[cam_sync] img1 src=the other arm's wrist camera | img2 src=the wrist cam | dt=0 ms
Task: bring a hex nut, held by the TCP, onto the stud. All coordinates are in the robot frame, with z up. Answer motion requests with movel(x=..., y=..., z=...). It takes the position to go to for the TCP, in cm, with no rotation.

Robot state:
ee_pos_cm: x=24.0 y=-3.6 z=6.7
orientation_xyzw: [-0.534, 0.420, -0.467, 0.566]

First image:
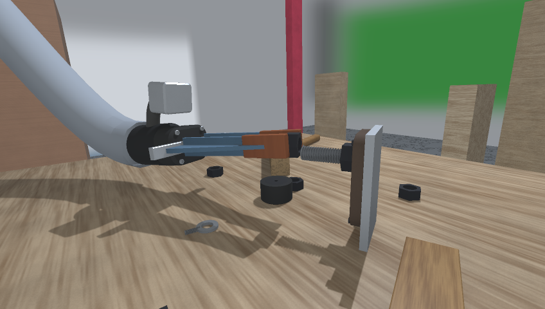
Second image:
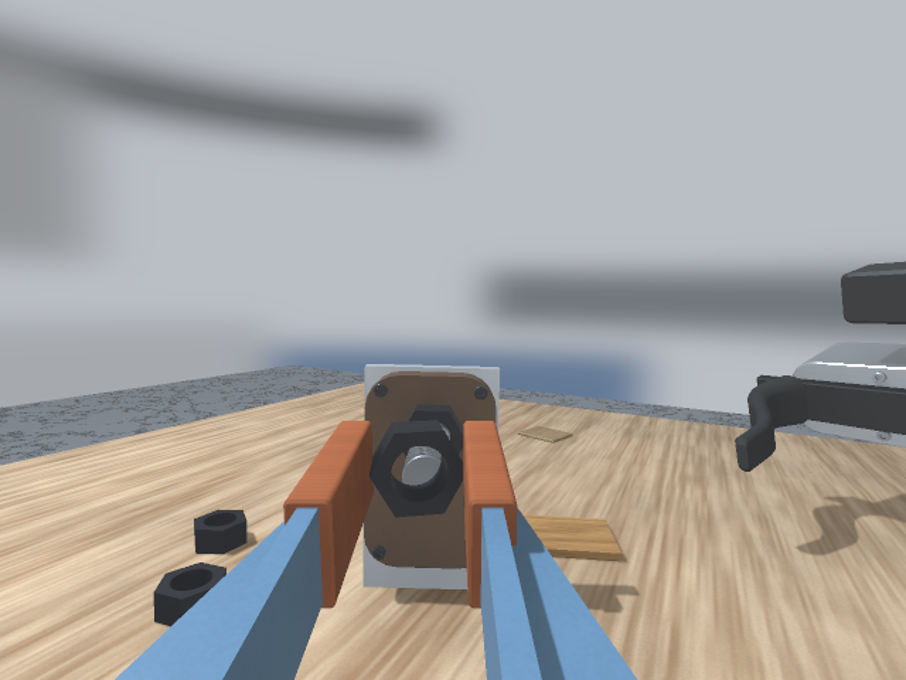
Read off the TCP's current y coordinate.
-3.6

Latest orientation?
[-0.534, 0.420, -0.467, 0.566]

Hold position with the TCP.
movel(x=24.0, y=-3.6, z=6.7)
